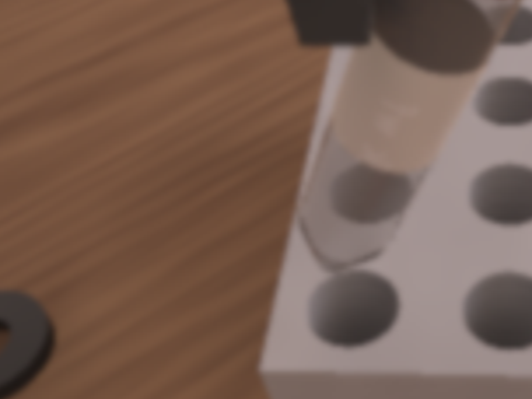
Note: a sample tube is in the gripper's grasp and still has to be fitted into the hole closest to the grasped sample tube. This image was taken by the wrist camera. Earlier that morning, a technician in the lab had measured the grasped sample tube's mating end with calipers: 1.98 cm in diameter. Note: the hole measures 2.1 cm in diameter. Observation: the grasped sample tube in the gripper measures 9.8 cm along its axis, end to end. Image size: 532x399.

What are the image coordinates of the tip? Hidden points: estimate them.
[328, 263]

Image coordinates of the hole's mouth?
[352, 307]

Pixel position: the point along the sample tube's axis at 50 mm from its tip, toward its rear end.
[391, 119]

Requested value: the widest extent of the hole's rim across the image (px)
95 px

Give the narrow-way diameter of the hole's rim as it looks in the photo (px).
76 px

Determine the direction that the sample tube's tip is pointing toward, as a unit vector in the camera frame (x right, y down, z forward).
[-0.34, 0.55, 0.77]

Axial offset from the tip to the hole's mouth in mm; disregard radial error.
12.1 mm

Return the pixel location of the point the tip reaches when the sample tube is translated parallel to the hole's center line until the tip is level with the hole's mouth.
[336, 296]

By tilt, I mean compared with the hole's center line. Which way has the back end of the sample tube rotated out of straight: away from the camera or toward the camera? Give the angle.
Toward the camera, 12°

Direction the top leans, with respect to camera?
Toward the camera.

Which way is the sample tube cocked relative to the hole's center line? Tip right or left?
Left

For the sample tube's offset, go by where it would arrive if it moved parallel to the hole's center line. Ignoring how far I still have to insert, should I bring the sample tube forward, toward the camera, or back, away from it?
I should bring it forward.

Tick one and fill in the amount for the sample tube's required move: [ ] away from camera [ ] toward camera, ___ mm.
Toward camera, 4.0 mm
